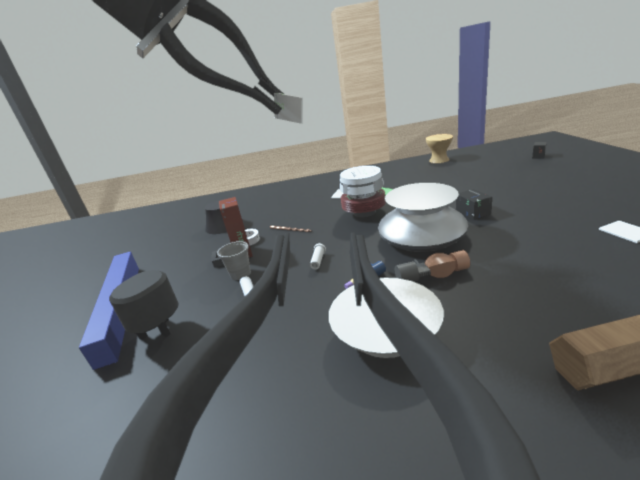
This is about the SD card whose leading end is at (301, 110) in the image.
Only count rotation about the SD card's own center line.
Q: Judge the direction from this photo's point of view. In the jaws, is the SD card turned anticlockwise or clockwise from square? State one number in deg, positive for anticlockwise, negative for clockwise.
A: -32
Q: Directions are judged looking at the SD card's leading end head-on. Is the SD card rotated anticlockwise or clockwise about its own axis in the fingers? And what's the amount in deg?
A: clockwise, 32°
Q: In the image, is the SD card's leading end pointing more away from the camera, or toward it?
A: toward
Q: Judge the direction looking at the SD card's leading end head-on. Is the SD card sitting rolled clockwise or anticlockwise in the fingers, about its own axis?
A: clockwise
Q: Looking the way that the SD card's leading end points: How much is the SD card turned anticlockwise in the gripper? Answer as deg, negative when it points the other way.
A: 32
